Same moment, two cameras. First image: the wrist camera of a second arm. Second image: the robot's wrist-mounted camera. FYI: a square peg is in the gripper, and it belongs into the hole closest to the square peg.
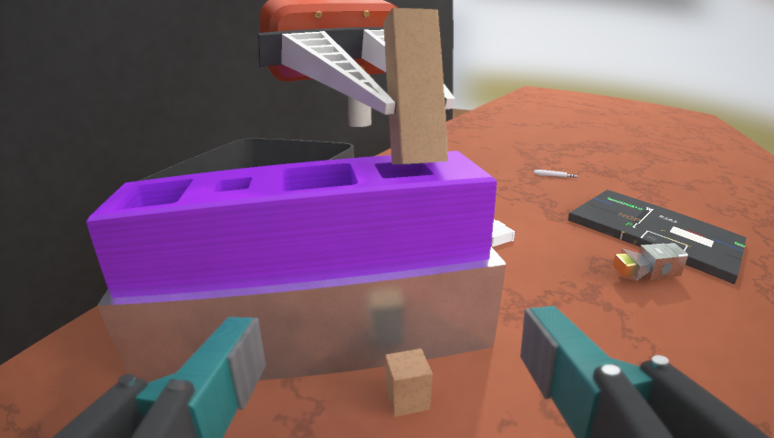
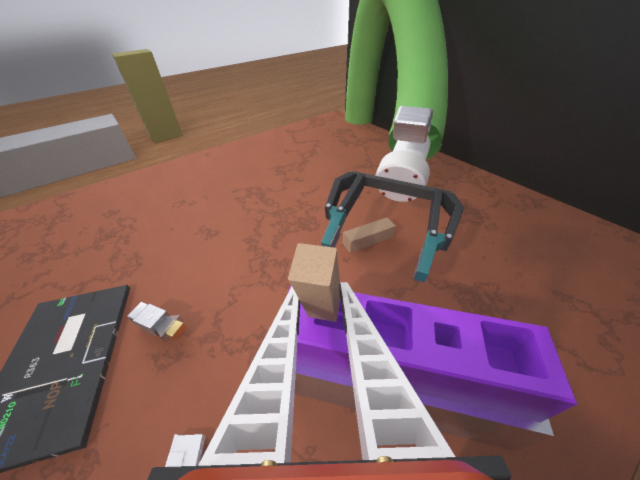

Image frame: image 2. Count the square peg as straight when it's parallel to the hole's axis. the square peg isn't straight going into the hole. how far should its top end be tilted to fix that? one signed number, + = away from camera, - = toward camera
+16°
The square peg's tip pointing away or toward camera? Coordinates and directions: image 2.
away
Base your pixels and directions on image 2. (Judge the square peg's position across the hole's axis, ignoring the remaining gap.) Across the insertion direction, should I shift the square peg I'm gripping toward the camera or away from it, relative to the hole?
I should shift it toward the camera.
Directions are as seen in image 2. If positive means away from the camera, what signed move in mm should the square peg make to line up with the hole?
-4.6 mm
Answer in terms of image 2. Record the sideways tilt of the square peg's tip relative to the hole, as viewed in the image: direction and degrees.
Right, 4°
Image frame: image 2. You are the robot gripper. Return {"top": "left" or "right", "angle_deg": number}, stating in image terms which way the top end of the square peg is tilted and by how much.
{"top": "left", "angle_deg": 4}
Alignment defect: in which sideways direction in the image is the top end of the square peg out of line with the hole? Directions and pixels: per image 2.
Left
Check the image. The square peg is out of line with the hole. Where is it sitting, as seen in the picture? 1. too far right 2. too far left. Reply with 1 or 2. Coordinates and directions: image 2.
2
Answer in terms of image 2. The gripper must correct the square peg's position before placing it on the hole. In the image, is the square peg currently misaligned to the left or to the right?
To the left
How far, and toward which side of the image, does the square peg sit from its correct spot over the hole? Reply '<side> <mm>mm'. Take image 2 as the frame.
left 6.3mm
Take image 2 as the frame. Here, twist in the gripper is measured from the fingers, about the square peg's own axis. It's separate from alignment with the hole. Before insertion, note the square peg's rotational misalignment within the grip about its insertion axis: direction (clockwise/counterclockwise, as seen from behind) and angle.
Clockwise, 13°
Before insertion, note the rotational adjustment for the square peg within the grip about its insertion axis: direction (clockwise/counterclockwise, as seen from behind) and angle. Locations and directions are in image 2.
Counterclockwise, 13°
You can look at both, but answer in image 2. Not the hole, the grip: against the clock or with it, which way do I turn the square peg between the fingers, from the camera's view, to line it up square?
against
